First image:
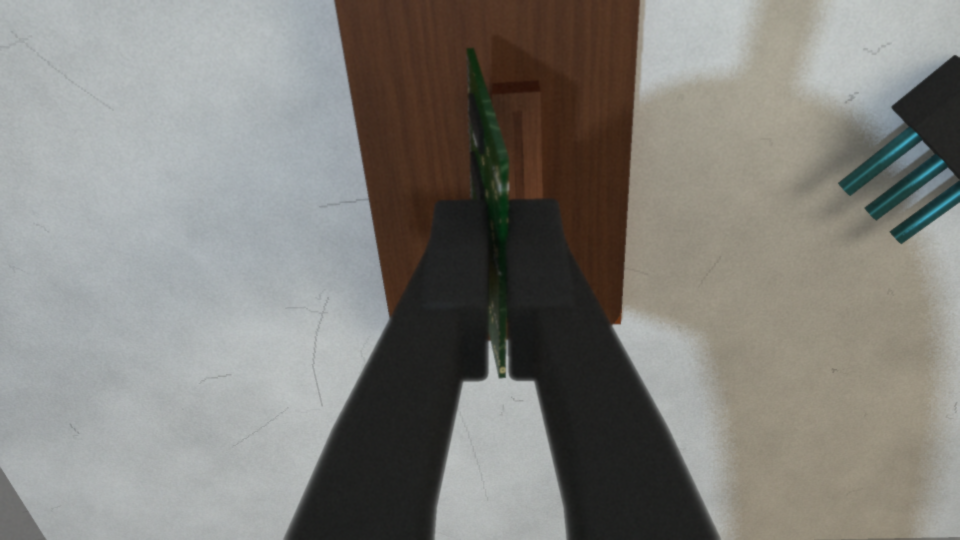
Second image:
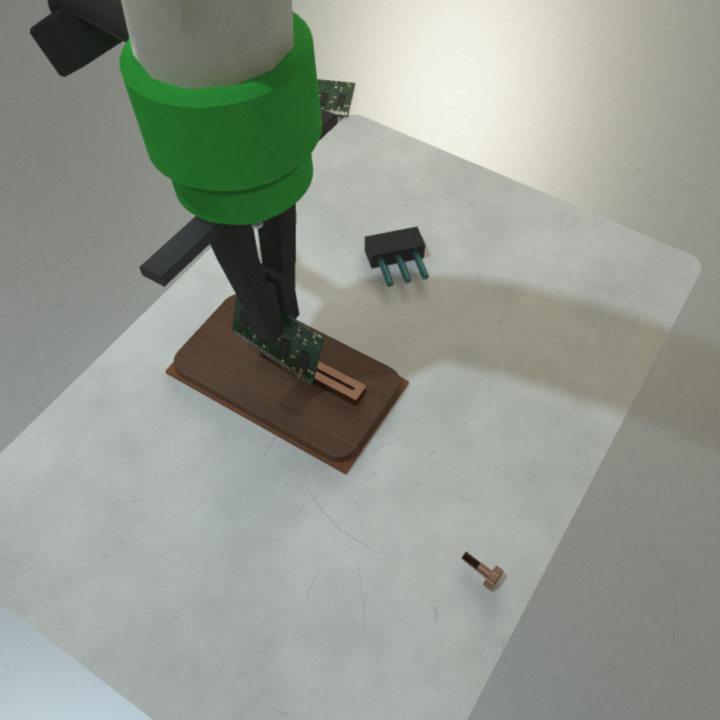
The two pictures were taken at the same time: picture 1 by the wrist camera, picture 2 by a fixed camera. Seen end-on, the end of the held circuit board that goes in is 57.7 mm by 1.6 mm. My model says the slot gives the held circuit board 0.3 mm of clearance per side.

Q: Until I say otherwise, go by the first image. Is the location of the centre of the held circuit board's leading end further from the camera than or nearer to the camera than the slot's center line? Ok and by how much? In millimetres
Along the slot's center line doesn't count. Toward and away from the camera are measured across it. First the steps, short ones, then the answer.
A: The first image: leading end at [472, 162], slot at [520, 217]
The second image: leading end at [271, 358], slot at [311, 367]
Let g be the gap along the axis, d the offset away from the first image's camera, and s the offset to the right in the first image
s ≈ -11.5 mm
In the first image it looks -13.6 mm out along the axis: 0.53 g + 0.85 d + 0.05 s = -13.6
In the second image it looks 6.6 mm out along the axis: 0.56 g - 0.52 d + 0.65 s = 6.6
Solving: g = 6.9 mm, d = -19.6 mm
=> Nearer, 19.6 mm
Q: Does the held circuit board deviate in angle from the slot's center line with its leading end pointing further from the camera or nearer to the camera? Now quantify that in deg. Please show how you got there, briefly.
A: Leading end at [472, 162]
30 mm back along its center line: [493, 244]
If it were straight, that would be at [470, 231]
The difference has a component of 14.5 px further from the camera
At about 4.1 px/mm, that's 14.5 / 4.1 = 3.5 mm
Its tail end leans asin(3.5 / 30) = 7° that way, so its leading end points nearer to the camera
=> Nearer, 7°
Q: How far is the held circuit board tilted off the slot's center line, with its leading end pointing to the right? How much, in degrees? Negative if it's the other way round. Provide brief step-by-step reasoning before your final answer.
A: Leading end at [472, 162]
30 mm back along its center line: [493, 244]
If it were straight, that would be at [470, 231]
The difference has a component of 22.4 px to the right
At about 4.9 px/mm, that's 22.4 / 4.9 = 4.6 mm
Its tail end leans asin(4.6 / 30) = 9° that way, so its leading end points to the left
=> -9
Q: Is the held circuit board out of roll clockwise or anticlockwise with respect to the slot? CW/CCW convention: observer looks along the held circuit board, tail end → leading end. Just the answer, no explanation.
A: Clockwise
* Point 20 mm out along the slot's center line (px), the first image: [524, 261]
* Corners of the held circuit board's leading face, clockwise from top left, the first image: [466, 51], [473, 51], [478, 252], [471, 252]
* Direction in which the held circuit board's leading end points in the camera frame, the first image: [-0.15, -0.66, 0.73]
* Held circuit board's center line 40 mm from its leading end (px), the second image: [279, 312]
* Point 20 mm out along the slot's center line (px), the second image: [310, 346]
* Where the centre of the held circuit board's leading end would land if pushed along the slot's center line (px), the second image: [272, 365]
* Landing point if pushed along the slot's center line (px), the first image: [473, 149]
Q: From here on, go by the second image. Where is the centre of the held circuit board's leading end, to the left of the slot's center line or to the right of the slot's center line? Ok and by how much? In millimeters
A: Left, 22.3 mm
